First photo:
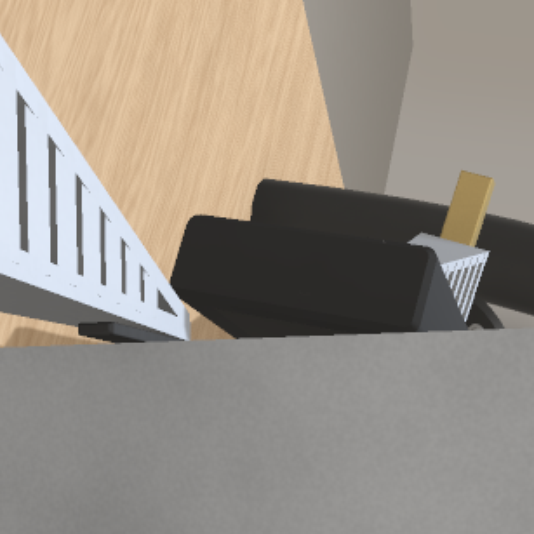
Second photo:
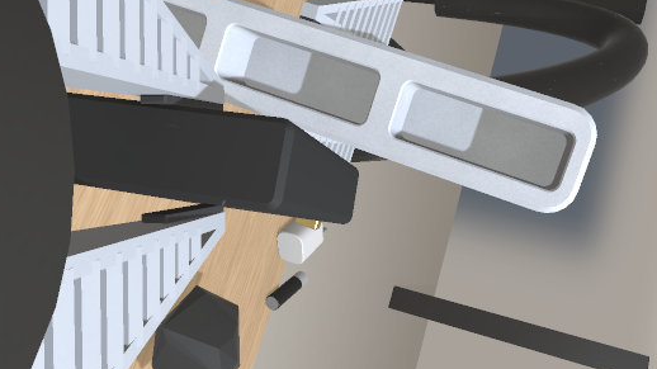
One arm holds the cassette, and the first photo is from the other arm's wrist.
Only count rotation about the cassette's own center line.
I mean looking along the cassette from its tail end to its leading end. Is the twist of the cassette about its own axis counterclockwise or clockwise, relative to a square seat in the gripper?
Clockwise
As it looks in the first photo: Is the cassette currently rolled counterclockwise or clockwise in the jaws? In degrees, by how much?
Counterclockwise, 7°
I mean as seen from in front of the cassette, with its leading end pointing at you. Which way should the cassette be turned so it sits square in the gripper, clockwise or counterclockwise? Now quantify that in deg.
Clockwise, 7°
